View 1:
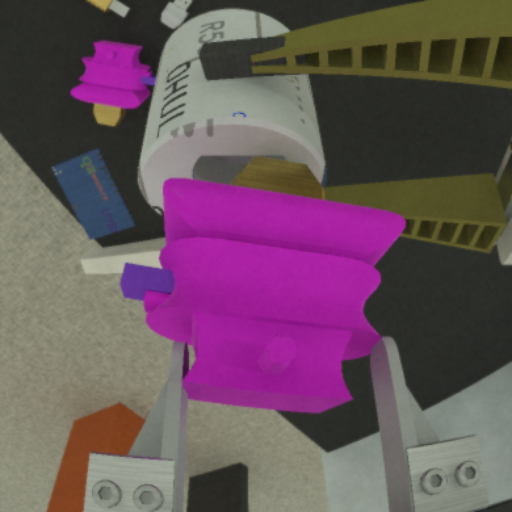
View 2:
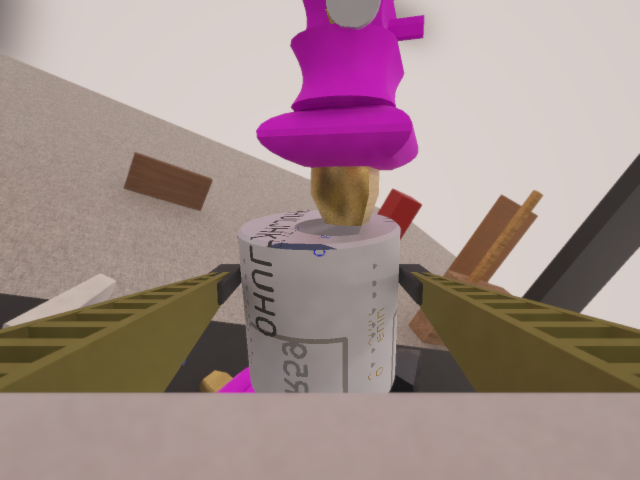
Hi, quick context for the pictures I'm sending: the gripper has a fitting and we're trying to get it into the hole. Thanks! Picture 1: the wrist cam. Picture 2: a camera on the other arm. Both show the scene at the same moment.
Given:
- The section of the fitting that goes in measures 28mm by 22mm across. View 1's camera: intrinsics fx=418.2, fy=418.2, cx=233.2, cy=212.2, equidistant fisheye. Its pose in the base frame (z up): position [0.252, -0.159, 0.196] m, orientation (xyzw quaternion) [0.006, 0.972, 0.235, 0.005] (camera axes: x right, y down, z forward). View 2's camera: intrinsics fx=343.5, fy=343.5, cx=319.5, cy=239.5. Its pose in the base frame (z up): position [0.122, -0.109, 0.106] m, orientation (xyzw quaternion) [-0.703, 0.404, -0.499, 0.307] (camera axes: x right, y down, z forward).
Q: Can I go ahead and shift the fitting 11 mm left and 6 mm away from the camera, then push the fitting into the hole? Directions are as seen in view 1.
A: Not yet. Tilt the fitting's tail end 6° right, pivoting on its tip. Roll it 6° counterclockwise, as seen from its tail end. Then make that move, and slide it straight in.
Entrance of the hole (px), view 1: (241, 176)
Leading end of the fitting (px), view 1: (277, 171)
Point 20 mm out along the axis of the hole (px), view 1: (242, 229)
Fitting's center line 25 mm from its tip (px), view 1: (273, 241)
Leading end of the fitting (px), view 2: (350, 222)
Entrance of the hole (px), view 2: (335, 225)
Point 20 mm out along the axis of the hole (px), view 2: (335, 173)
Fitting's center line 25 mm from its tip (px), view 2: (352, 149)
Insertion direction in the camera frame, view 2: [0.02, 0.96, 0.26]
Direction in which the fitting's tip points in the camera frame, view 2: [0.00, 0.99, 0.16]
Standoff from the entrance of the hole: 4 mm
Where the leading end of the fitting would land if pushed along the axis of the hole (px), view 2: (350, 232)
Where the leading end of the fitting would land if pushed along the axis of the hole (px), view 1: (277, 162)
